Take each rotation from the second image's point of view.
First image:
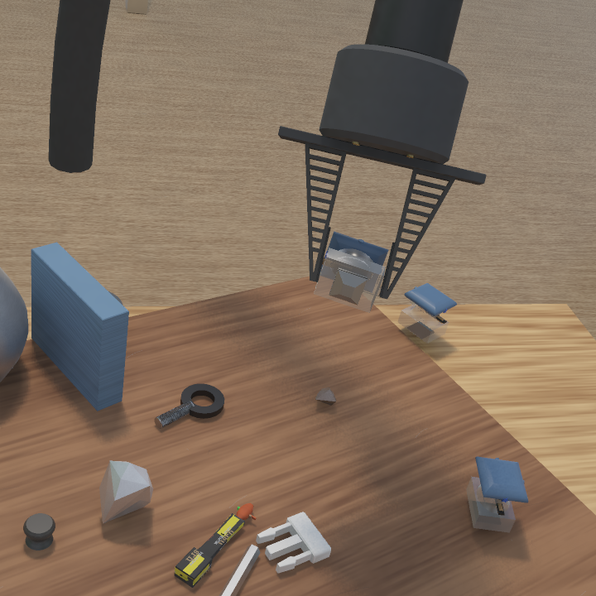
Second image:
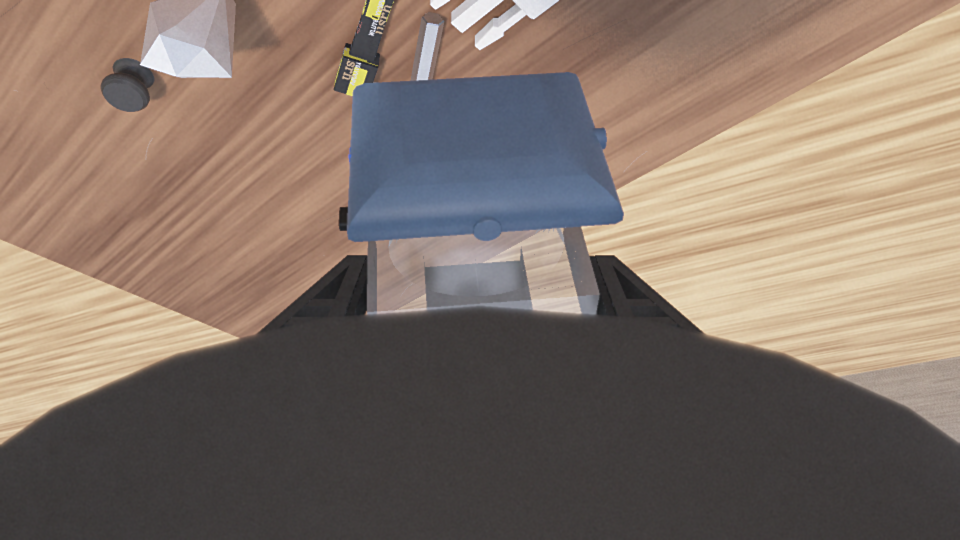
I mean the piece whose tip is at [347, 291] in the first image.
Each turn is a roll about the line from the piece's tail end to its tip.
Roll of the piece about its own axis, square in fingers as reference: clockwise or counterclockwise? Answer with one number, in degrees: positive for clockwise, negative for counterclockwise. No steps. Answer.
-6
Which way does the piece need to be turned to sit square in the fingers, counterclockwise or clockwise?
Clockwise
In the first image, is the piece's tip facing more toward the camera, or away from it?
Toward
